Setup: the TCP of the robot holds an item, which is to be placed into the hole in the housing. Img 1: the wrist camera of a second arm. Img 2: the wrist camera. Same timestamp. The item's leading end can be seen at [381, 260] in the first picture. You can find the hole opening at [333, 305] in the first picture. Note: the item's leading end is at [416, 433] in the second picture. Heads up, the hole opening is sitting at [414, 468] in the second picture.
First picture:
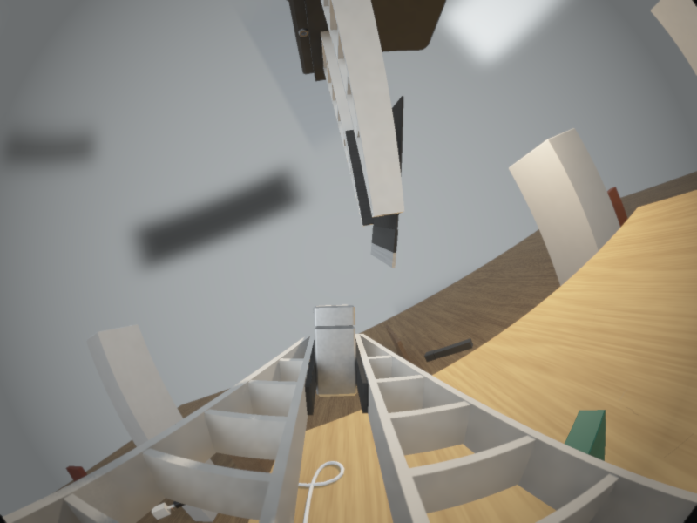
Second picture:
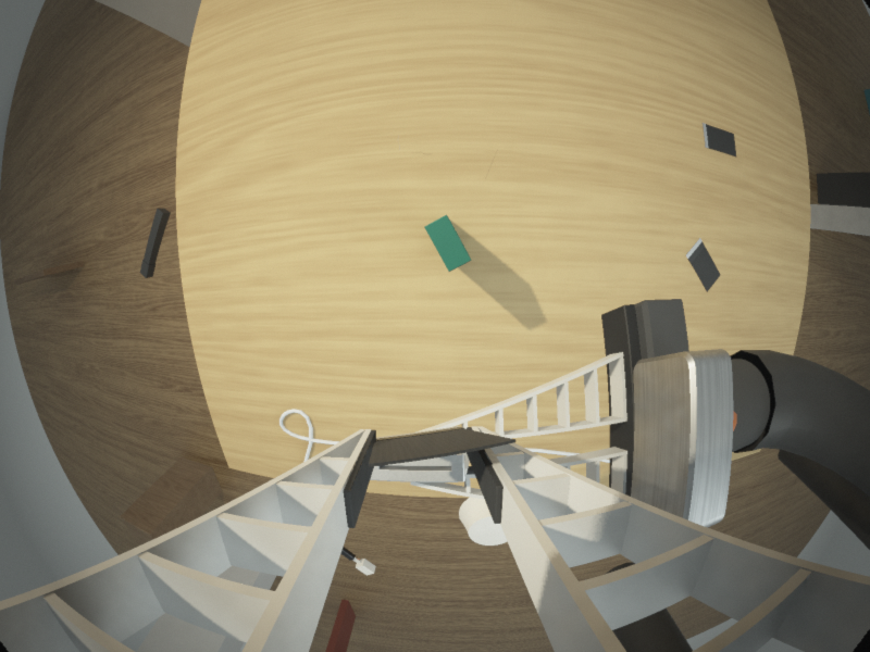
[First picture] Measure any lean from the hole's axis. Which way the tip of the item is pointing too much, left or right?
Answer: It points too much to the left.
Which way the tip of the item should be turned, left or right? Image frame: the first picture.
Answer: It should be turned to the right.
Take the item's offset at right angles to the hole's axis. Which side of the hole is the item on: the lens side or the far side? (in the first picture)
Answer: the lens side
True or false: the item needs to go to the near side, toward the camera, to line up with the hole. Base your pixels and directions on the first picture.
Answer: False
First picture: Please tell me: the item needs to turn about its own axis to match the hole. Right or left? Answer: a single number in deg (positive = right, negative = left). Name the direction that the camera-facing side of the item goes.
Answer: -5.3
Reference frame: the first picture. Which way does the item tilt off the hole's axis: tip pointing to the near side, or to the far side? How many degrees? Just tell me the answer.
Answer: far side, 17.9°
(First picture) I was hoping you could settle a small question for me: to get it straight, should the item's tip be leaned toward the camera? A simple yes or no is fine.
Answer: Yes
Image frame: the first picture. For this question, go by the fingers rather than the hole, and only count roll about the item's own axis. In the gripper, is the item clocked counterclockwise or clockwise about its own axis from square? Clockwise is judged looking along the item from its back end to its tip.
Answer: counterclockwise
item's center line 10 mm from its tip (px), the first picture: [383, 227]
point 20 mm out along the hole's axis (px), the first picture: [332, 243]
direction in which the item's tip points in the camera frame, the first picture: [-0.06, 0.99, 0.14]
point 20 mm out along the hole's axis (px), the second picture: [398, 486]
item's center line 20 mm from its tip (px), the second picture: [425, 439]
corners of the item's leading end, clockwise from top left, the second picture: [375, 437], [456, 426], [456, 429], [376, 440]
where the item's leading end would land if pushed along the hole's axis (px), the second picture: [425, 427]
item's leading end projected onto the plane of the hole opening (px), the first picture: [383, 303]
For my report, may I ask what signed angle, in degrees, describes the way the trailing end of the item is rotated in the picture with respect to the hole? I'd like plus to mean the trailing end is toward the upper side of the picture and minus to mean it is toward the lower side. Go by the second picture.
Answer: +5.5°
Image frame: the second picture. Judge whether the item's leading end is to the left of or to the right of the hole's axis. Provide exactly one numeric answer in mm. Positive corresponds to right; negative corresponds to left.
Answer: 4
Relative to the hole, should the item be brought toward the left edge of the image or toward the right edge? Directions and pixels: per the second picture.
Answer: It should be brought toward the left edge.
